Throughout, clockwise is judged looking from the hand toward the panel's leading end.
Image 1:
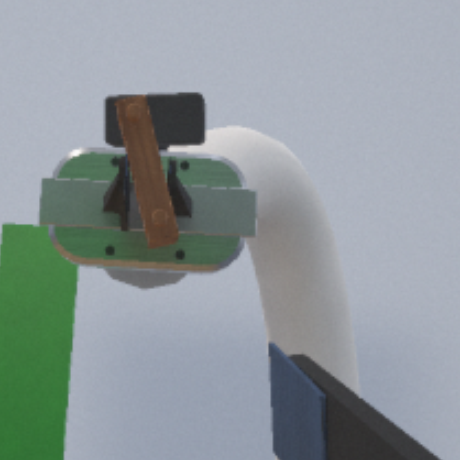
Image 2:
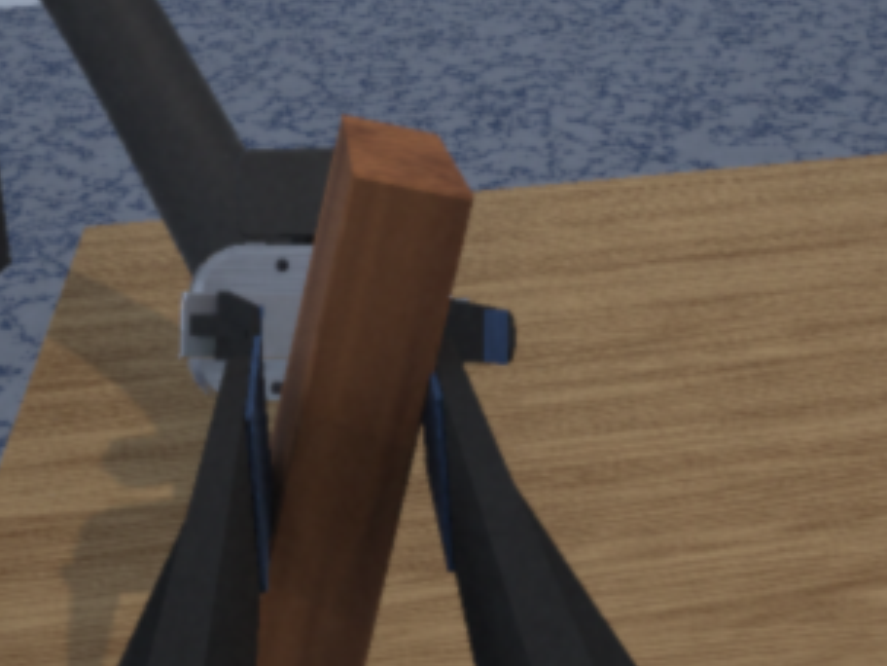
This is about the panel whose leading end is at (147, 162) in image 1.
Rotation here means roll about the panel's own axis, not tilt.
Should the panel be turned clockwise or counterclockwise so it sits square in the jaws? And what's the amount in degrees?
counterclockwise, 16.5°

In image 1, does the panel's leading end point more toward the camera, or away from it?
toward
